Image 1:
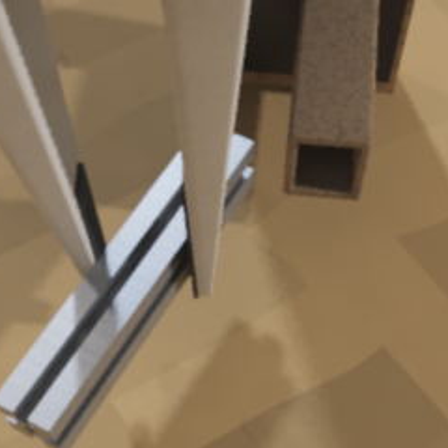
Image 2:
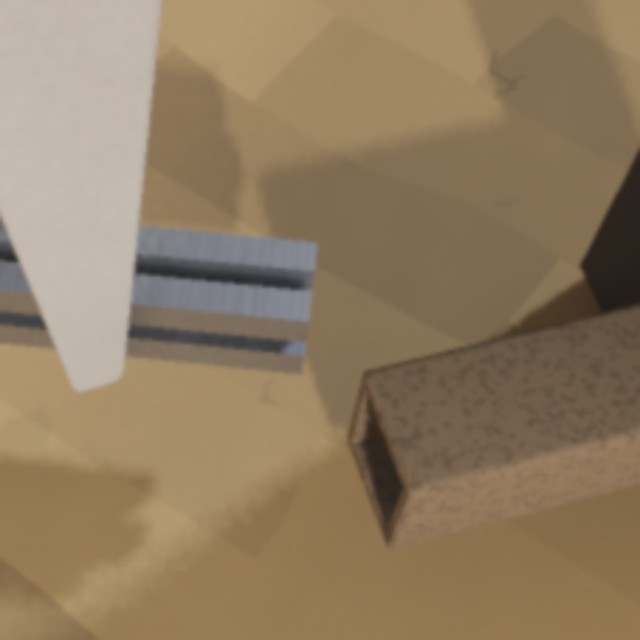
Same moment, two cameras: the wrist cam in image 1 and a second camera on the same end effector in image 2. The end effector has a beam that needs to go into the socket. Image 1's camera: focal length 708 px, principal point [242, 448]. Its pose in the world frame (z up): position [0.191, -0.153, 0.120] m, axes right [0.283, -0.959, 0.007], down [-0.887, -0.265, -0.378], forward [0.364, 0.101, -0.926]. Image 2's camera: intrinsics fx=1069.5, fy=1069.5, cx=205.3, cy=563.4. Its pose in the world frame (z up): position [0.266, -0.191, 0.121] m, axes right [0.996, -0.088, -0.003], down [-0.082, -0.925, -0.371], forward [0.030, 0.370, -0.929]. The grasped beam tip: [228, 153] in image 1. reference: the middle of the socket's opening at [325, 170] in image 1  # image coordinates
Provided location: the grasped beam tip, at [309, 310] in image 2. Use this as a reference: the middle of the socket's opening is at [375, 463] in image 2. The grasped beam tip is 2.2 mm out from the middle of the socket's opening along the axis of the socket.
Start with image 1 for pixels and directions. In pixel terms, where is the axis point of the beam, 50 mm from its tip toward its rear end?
[71, 372]
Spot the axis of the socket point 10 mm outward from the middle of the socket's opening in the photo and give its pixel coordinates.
[322, 213]
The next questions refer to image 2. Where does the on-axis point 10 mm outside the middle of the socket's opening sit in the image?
[285, 486]
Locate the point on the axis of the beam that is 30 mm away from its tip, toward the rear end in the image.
[37, 283]
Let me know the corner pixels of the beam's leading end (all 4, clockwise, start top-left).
[317, 242], [308, 321], [302, 374], [310, 300]
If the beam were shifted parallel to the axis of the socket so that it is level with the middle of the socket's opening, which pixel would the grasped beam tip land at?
[328, 305]
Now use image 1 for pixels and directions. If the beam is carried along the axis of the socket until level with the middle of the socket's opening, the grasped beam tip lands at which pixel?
[230, 144]
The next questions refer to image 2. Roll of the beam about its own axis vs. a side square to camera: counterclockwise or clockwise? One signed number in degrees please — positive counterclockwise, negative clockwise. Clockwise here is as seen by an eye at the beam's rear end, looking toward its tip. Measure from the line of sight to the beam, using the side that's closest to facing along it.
+36
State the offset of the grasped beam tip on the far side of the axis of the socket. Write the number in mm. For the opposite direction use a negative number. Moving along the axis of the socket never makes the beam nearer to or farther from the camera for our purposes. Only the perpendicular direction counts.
+4.6
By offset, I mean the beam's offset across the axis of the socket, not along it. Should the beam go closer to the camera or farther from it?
Closer
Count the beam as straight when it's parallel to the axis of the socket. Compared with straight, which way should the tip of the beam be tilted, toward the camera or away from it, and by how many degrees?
Away from the camera, 12°
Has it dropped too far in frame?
No
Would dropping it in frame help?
Yes
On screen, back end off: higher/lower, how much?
Higher, 20°
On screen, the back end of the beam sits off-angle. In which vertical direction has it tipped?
Up
